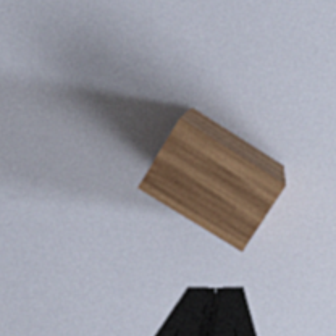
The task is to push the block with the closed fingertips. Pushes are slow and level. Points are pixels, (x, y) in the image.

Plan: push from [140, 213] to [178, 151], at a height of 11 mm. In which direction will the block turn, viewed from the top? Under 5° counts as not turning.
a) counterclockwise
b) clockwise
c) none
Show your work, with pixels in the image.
In the image, it goes mostly up.
The center of mass is at [215, 175]. Projected to the push's height, it's at [217, 171].
The push's line passes left of the center of mass.
Pushing up, left of the center of mass, turns it clockwise.
Answer: b
